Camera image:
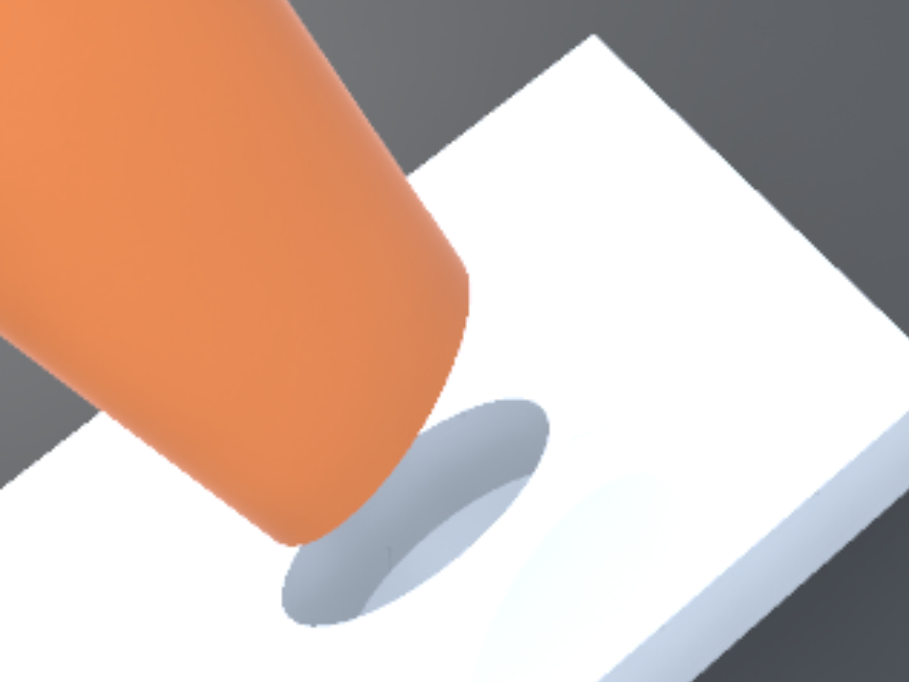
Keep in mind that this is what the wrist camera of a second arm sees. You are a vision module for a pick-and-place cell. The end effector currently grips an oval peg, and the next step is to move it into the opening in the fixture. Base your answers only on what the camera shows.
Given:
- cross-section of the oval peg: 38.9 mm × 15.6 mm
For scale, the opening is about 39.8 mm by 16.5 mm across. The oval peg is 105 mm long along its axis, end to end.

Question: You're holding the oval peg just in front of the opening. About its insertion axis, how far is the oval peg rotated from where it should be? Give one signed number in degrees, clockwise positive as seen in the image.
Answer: -22°
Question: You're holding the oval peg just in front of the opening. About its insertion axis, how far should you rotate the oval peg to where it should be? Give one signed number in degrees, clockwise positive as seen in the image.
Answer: +22°
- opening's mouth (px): (417, 510)
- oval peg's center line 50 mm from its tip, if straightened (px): (177, 149)
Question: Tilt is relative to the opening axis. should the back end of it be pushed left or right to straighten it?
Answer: right
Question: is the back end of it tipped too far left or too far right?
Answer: left
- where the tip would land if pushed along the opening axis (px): (419, 461)
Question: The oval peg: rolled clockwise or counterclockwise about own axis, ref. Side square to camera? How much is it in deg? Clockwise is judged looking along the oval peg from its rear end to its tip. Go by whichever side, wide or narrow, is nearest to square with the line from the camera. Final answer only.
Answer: counterclockwise, 22 deg
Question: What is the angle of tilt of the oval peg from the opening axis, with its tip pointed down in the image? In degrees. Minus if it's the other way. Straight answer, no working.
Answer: 0
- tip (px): (368, 394)
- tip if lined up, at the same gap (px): (365, 448)
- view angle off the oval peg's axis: 32 deg
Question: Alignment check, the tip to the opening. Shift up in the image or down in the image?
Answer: down
